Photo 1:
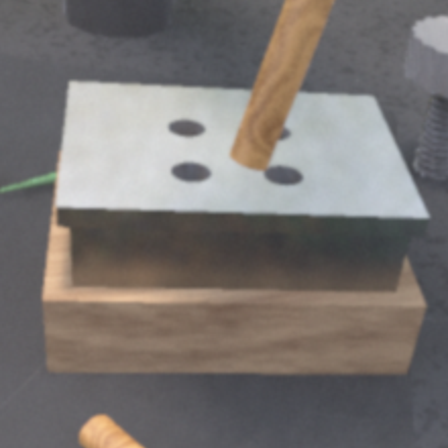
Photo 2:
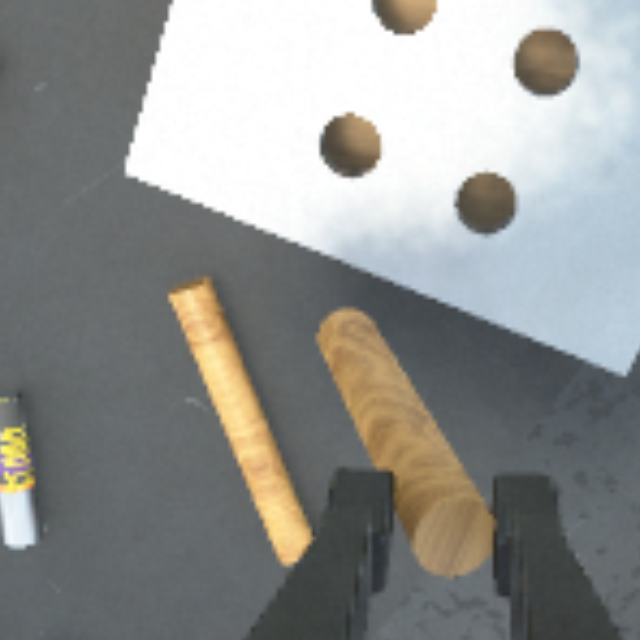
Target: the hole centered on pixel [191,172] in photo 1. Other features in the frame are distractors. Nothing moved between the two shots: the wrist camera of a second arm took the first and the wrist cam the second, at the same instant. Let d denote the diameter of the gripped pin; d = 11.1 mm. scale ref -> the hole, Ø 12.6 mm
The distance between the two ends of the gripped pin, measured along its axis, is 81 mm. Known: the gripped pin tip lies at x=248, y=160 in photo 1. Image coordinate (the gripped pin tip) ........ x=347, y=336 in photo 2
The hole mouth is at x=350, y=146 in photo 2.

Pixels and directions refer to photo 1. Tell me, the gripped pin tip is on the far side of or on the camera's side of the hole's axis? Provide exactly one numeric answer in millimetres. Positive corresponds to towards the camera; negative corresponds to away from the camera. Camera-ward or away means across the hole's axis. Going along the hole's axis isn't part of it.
+28
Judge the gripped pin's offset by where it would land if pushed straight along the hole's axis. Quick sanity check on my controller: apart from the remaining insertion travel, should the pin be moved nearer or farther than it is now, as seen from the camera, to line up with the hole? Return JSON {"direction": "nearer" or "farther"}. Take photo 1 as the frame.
{"direction": "farther"}
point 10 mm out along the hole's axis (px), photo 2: x=344, y=154
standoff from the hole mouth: 21 mm
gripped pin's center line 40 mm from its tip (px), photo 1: x=304, y=14
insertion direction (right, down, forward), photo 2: [0.02, -0.41, 0.91]
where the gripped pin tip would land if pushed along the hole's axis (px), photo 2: x=358, y=305
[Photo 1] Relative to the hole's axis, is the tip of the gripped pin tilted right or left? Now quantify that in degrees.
left, 15°
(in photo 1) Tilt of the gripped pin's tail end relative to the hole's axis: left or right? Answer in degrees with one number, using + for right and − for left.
+15
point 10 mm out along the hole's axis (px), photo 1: x=193, y=142
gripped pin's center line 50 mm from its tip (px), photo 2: x=403, y=441
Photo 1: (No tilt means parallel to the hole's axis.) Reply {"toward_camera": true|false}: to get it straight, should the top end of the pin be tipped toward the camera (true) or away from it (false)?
{"toward_camera": true}
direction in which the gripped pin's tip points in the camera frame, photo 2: [-0.26, -0.40, 0.88]
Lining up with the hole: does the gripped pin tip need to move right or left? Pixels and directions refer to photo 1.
left
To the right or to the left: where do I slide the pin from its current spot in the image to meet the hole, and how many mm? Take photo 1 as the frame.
To the left, 16 mm
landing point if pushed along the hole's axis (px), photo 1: x=241, y=226
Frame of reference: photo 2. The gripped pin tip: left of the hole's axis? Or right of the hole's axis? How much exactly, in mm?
0 mm
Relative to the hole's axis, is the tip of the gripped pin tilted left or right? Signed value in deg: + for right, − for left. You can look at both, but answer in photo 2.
-16
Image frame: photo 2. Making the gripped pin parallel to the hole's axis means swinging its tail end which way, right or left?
left
